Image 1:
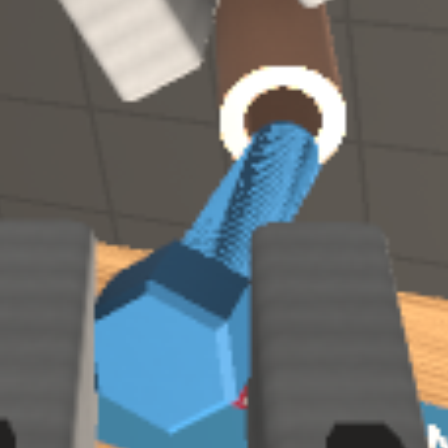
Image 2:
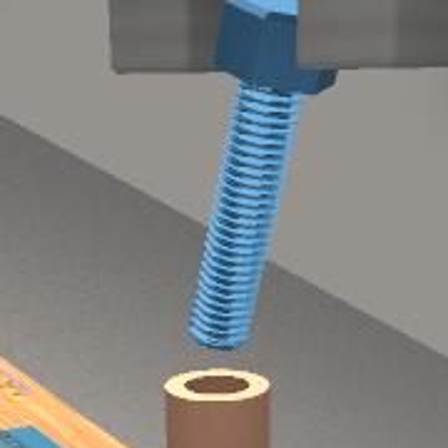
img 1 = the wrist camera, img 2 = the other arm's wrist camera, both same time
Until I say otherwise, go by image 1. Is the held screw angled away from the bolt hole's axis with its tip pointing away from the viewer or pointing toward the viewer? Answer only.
Away

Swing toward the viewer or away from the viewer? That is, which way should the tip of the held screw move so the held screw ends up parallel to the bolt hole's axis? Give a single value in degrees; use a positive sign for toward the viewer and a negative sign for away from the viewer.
9

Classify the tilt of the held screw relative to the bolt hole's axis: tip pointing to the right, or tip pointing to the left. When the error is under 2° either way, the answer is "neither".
Right
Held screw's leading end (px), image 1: [286, 153]
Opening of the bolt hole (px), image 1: [282, 121]
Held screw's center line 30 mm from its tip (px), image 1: [168, 343]
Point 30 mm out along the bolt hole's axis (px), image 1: [310, 349]
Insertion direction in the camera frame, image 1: [0.00, -0.40, 0.92]
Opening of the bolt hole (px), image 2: [217, 384]
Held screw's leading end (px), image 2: [217, 335]
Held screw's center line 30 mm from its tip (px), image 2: [283, 32]
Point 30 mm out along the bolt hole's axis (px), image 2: [211, 75]
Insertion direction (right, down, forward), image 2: [0.02, 0.97, 0.24]
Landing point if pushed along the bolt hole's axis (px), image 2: [217, 384]
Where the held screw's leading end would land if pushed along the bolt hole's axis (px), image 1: [282, 122]
